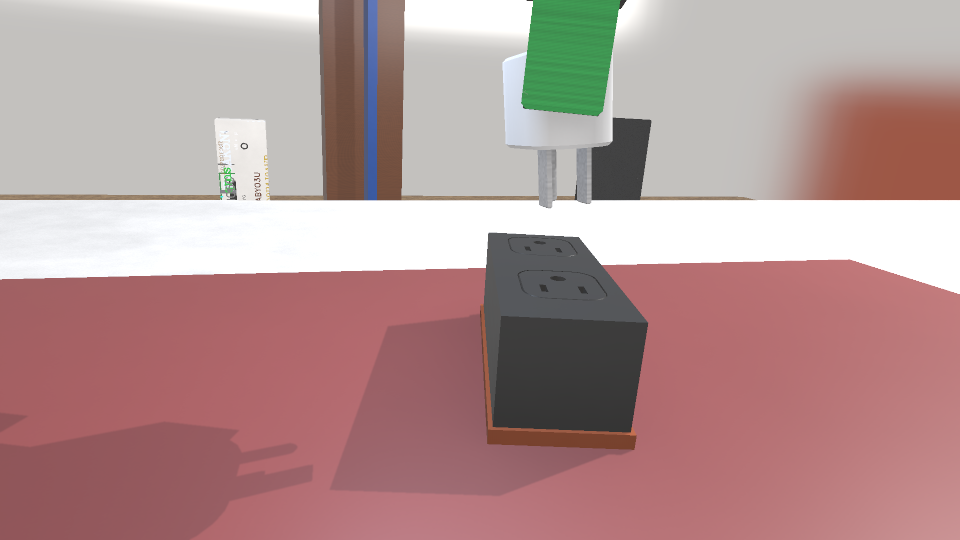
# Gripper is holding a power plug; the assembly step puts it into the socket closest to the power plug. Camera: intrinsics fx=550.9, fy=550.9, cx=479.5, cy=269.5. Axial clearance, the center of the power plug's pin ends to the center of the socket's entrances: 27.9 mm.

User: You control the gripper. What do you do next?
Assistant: Swing the power plug's back end 7° to the right, pivoting on its tip. Twist it 17° clockwise, as seen from its back end. Move the power plug 0.0036 m to the right and 0.0059 m further from the camera. Then slide it straight in.
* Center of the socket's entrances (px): (560,284)
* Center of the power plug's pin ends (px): (557,202)
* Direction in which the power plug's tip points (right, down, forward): [0.05, 0.96, 0.26]
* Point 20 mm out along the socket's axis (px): (566,225)
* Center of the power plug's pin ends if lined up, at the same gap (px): (569,200)
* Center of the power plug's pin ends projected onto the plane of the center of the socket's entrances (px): (549,288)
